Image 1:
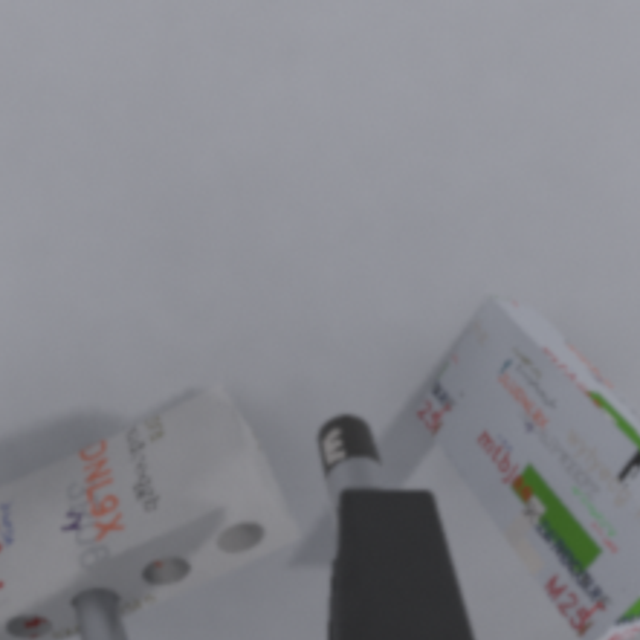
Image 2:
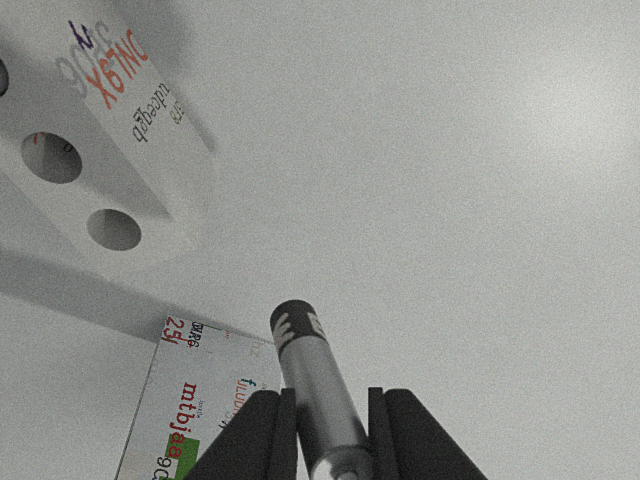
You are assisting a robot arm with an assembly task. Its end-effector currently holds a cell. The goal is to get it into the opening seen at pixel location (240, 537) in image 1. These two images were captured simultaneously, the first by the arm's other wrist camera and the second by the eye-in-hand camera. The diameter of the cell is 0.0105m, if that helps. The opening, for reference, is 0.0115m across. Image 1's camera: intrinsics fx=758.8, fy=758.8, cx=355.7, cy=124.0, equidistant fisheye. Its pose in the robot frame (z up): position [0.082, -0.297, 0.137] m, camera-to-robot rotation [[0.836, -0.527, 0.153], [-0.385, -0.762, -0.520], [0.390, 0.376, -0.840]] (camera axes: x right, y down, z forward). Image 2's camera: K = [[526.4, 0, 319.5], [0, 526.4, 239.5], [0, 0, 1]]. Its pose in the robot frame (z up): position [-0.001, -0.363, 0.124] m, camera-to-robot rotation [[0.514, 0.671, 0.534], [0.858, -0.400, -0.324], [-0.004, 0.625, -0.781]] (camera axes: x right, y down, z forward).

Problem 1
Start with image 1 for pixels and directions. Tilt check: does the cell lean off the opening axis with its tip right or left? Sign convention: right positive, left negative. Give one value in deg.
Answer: 11

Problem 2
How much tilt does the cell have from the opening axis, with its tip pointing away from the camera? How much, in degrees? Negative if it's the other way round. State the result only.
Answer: 17

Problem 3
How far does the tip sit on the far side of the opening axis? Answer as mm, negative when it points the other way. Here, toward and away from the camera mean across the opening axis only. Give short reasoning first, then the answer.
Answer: Image 1: tip at [344, 436], opening at [240, 537]
Image 2: tip at [292, 319], opening at [114, 230]
Let g be the gap along the axis, d the offset away from image 1's camera, and s the offset to the right in image 1
s ≈ 28.5 mm
In image 1 it looks -11.7 mm out along the axis: 0.82 g + 0.57 d - 0.06 s = -11.7
In image 2 it looks 41.8 mm across the axis (right is positive): -0.64 d + 0.77 s = 41.8
Solving: g = 9.4 mm, d = -31.0 mm
Final answer: -31.0
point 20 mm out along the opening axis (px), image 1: [269, 607]
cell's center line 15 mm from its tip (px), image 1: [356, 481]
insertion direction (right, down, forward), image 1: [-0.39, -0.38, 0.84]
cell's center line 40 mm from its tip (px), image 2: [337, 453]
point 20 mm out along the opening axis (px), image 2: [81, 296]
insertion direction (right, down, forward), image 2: [0.00, -0.62, 0.78]
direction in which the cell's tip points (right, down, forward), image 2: [-0.22, -0.38, 0.90]
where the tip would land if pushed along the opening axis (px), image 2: [294, 290]
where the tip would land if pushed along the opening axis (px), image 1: [326, 405]
